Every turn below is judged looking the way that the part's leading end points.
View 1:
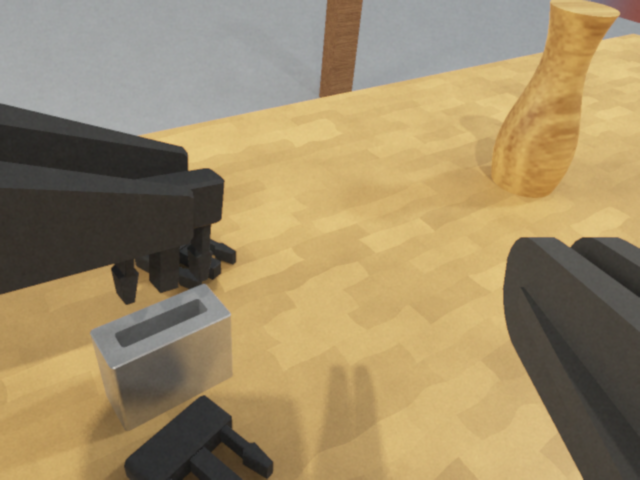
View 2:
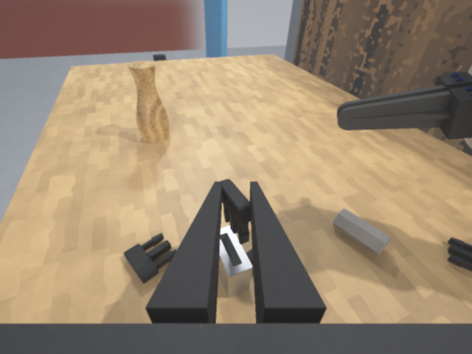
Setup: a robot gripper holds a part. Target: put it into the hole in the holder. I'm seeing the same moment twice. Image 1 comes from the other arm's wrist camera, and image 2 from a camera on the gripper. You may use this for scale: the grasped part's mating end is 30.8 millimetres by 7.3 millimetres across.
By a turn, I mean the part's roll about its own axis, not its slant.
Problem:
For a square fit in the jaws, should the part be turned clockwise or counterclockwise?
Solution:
Clockwise
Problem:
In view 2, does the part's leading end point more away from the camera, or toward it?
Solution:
Away
